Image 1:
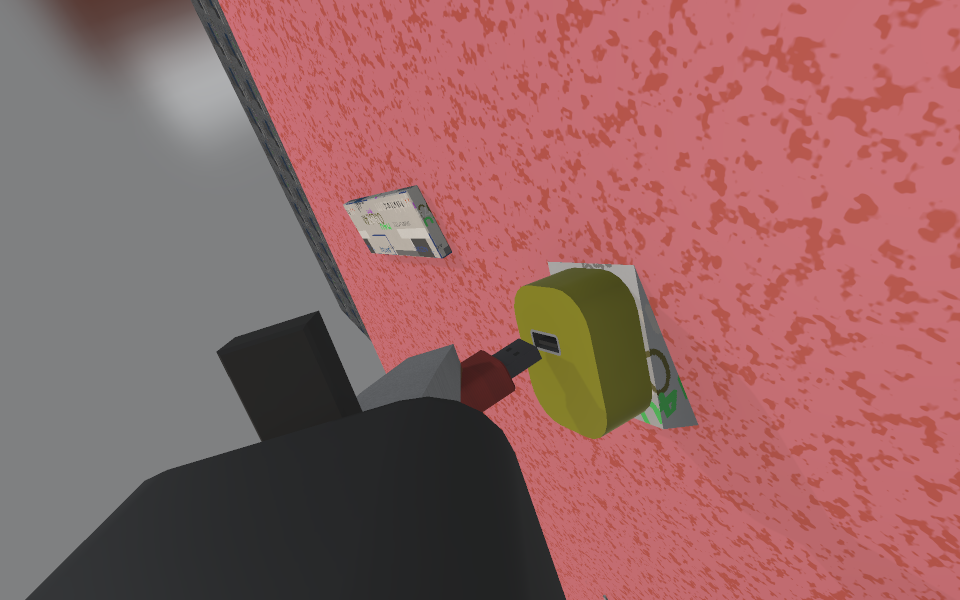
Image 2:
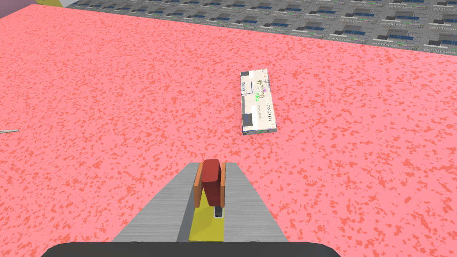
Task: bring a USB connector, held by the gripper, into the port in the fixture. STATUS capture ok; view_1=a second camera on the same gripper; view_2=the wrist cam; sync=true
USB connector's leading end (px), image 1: (530, 348)
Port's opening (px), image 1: (545, 342)
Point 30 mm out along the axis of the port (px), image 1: (463, 379)
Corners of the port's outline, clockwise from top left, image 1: (531, 331), (556, 337), (559, 353), (535, 346)
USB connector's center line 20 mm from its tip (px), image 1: (476, 382)
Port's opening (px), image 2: (218, 208)
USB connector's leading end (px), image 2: (219, 204)
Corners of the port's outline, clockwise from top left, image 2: (215, 200), (222, 200), (222, 217), (214, 216)
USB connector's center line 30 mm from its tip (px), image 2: (212, 177)
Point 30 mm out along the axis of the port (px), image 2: (221, 187)
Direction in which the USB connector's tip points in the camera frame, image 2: [0.13, 0.77, 0.63]
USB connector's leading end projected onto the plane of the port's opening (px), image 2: (219, 208)
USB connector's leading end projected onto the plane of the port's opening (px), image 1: (545, 341)

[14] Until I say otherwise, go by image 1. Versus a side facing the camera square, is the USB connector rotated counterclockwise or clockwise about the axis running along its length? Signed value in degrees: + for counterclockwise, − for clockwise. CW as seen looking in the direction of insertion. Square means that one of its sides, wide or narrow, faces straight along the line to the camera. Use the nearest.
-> -27

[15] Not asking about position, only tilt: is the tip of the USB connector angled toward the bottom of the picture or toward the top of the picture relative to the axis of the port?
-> Up

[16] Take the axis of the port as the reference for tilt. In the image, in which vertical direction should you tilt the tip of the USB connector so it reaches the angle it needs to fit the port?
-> Down

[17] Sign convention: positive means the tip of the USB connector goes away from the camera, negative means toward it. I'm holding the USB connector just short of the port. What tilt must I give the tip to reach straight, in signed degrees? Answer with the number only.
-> 12

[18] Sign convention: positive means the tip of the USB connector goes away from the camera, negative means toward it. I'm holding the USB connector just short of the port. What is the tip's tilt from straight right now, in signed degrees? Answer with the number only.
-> -12
